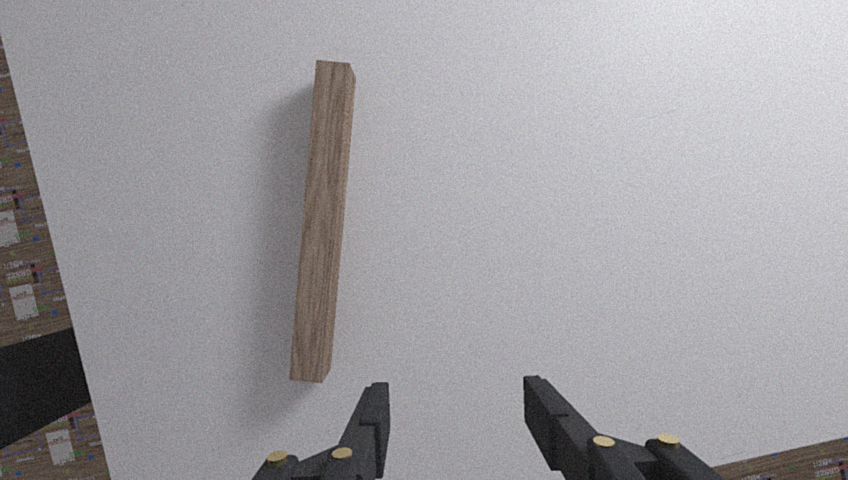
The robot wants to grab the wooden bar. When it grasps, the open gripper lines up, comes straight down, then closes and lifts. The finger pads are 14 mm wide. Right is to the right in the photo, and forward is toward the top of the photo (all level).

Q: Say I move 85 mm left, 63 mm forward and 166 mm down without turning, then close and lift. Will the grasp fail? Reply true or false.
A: false

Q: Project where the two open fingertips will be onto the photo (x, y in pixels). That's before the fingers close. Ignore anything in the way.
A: (290, 227) and (354, 224)

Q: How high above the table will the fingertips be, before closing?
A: 18 mm

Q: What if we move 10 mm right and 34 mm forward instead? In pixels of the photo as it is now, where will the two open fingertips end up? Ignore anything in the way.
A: (418, 308) and (552, 302)

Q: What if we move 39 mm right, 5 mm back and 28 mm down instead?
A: (488, 389) and (600, 384)

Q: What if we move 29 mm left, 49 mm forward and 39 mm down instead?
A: (329, 257) and (436, 252)

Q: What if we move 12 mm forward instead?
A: (389, 371) and (523, 365)

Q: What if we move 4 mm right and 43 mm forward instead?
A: (401, 283) and (535, 277)

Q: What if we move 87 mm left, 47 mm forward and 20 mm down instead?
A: (172, 266) and (292, 261)

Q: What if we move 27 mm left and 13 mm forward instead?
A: (312, 367) and (446, 362)
